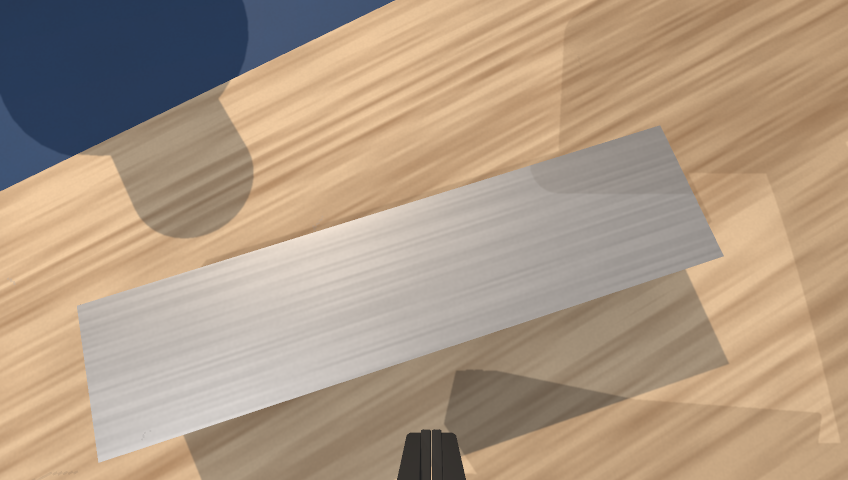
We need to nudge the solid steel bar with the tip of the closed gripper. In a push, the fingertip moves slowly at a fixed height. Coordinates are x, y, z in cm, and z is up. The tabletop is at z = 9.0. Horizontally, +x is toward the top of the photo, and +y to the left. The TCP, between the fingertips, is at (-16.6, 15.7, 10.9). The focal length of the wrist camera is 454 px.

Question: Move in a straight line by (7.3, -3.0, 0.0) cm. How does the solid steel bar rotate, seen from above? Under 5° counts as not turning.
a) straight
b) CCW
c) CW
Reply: b
